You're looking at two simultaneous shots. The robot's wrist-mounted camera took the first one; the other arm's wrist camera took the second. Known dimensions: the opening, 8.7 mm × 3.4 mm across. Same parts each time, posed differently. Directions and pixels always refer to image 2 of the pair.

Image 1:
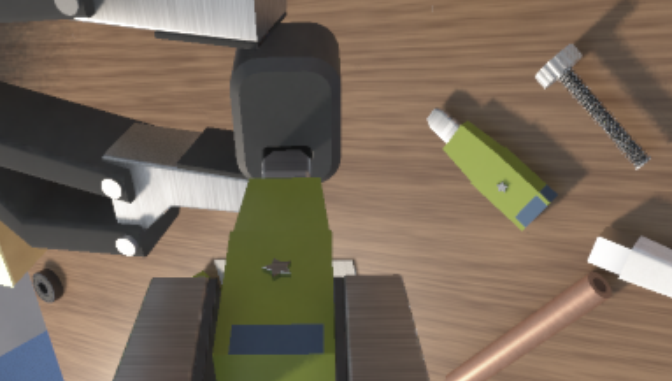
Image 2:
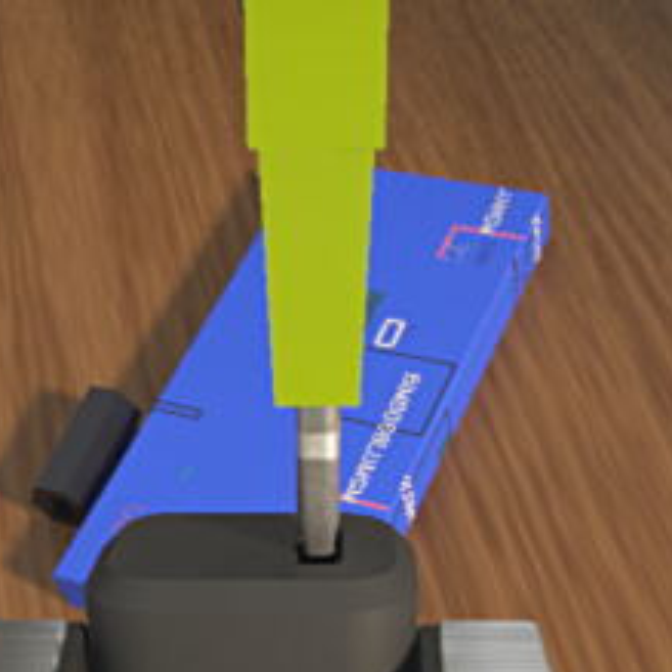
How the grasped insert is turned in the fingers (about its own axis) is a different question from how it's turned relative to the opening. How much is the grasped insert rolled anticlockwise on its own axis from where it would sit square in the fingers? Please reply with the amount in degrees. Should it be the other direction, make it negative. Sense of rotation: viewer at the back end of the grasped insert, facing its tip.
0

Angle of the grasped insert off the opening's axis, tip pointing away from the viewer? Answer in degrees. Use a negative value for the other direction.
0
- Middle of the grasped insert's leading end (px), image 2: (318, 542)
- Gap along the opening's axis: 0.1 mm

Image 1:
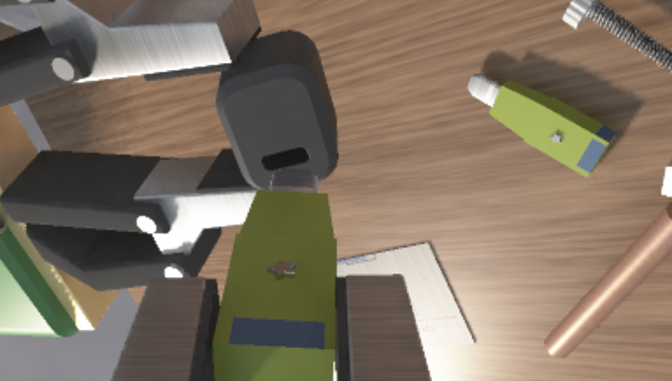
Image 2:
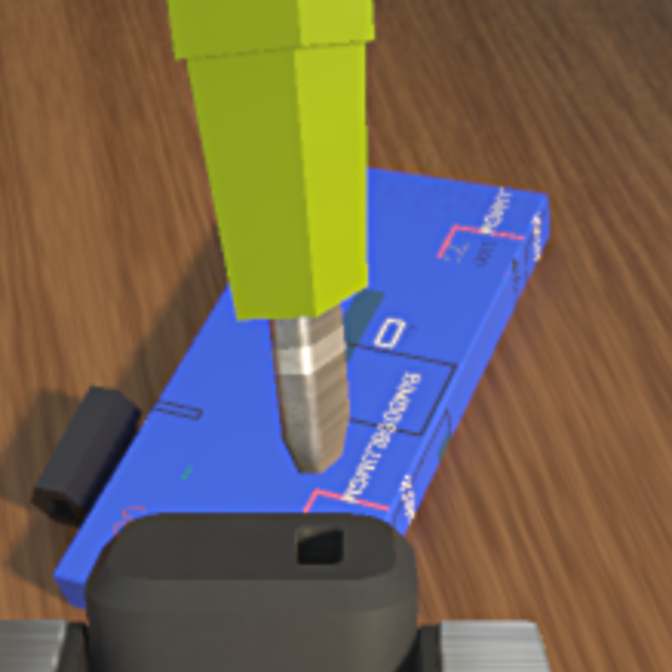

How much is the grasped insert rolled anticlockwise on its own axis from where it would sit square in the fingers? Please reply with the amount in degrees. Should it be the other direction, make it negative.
-4

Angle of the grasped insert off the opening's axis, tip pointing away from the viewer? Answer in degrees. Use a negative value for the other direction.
0
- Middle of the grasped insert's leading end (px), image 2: (320, 463)
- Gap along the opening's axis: 5.7 mm

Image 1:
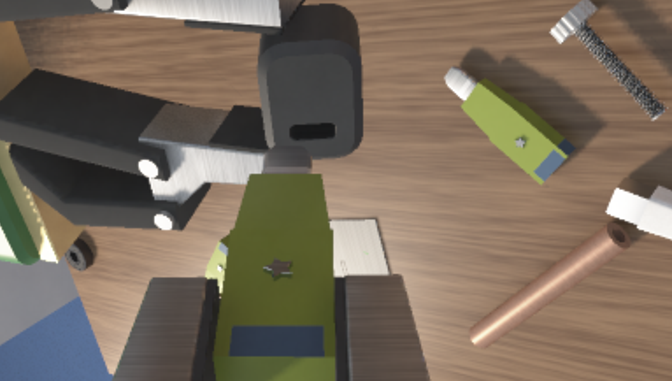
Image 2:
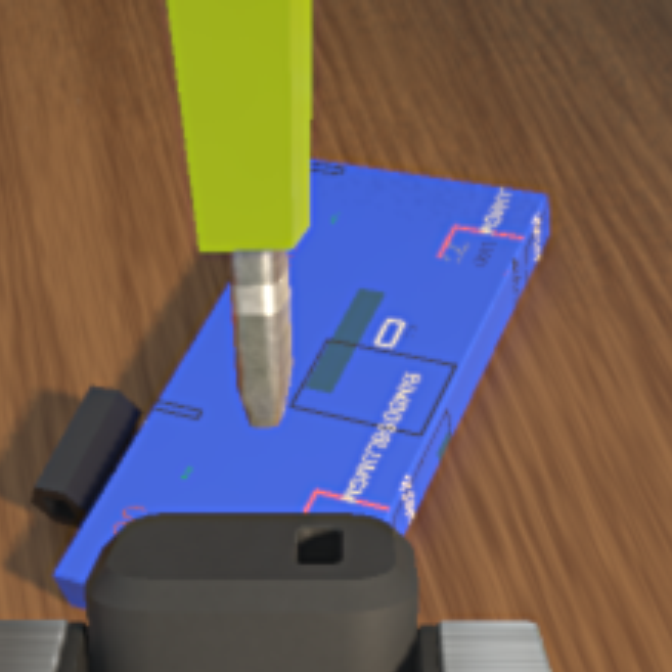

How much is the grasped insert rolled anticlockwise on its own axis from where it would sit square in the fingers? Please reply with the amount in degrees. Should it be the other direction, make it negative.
-1

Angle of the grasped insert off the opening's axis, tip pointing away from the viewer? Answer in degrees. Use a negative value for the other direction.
0
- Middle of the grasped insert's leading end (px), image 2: (267, 417)
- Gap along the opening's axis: 10.7 mm

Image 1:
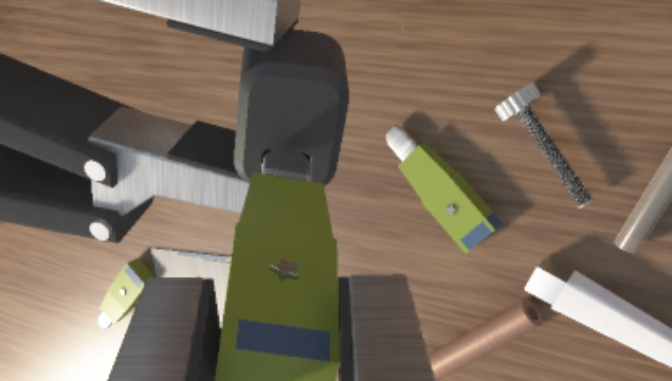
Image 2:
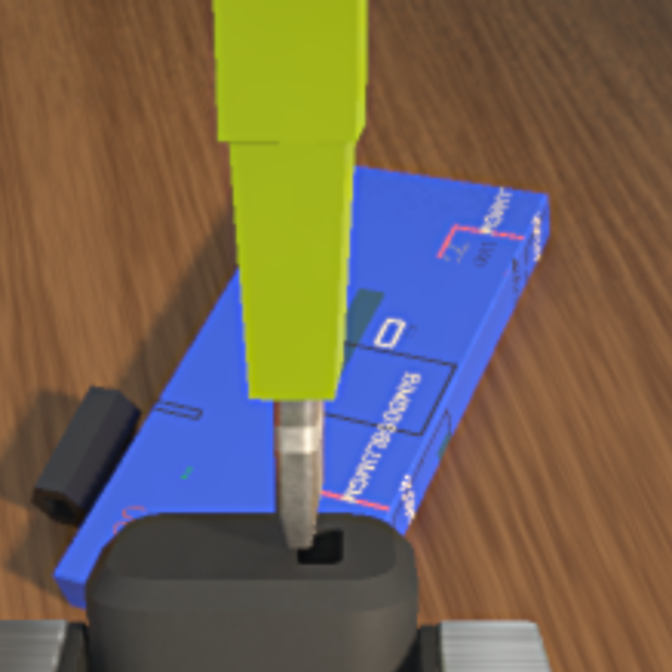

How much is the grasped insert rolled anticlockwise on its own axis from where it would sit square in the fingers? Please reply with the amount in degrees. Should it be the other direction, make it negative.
-12

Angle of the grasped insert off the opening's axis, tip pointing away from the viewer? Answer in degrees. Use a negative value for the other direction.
2
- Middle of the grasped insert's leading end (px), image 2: (299, 534)
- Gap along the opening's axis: 0.8 mm
